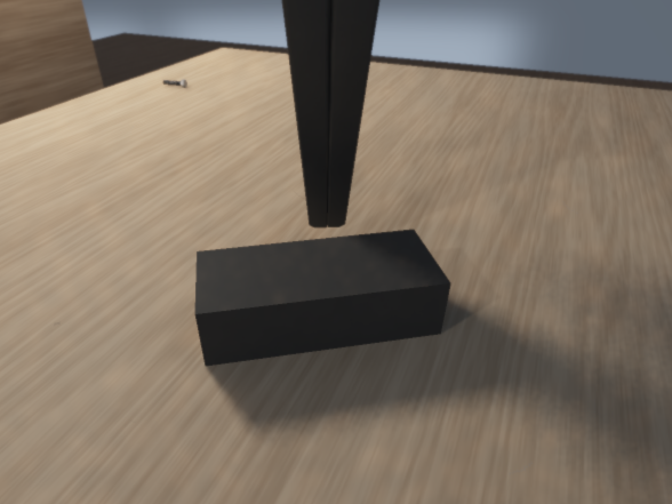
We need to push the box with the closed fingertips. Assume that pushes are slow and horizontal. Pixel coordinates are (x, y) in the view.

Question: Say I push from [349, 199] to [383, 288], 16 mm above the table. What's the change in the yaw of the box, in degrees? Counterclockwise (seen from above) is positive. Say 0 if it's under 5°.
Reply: -33
